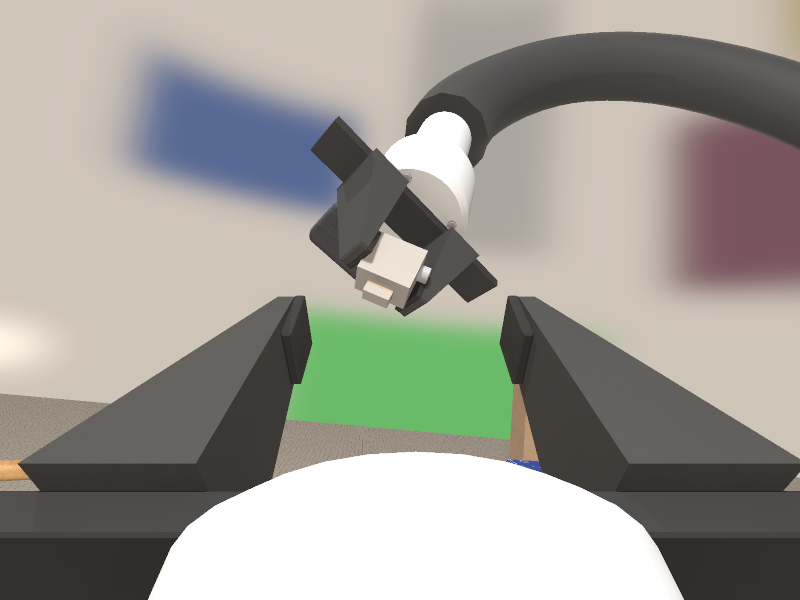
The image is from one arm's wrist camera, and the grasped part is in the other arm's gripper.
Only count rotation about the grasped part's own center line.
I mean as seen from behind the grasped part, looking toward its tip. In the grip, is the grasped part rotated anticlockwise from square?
No
